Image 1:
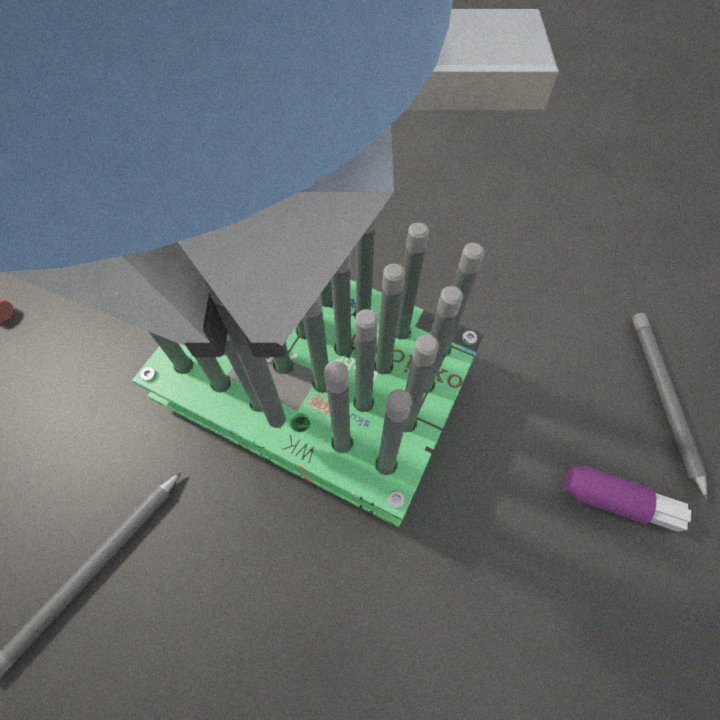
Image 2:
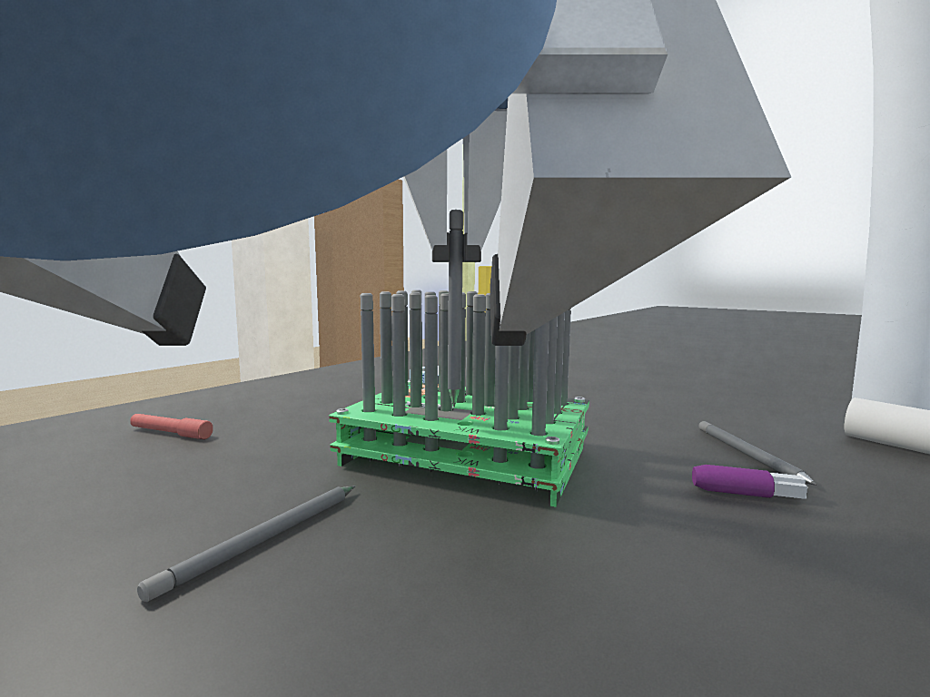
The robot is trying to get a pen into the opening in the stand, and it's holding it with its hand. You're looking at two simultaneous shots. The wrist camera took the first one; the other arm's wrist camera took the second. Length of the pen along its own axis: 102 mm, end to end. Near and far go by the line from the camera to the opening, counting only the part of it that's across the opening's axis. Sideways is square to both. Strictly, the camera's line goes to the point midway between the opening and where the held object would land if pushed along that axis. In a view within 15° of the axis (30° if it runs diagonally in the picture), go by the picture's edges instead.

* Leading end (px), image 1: (280, 428)
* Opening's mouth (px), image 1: (300, 422)
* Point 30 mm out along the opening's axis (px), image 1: (291, 394)
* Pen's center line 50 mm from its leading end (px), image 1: (258, 373)
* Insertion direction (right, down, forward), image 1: [-0.01, 0.46, 0.89]
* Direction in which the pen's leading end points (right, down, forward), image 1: [-0.01, 0.47, 0.88]
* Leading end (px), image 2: (454, 407)
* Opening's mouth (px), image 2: (464, 423)
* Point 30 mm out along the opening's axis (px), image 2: (465, 369)
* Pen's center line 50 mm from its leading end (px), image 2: (455, 313)
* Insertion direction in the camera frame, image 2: [-0.01, 0.99, 0.16]
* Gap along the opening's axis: 11 mm
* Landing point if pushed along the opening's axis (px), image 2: (453, 427)
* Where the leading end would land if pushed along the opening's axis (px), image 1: (284, 437)

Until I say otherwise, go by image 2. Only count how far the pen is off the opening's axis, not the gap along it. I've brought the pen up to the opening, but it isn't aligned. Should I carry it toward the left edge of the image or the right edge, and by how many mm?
The right edge, 6 mm

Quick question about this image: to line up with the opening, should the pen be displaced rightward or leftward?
It should be displaced rightward.

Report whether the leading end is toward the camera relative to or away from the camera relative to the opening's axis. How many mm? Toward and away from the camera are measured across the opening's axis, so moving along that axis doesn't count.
Toward, 7 mm

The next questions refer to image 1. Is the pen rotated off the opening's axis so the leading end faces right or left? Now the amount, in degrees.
Left, 1°
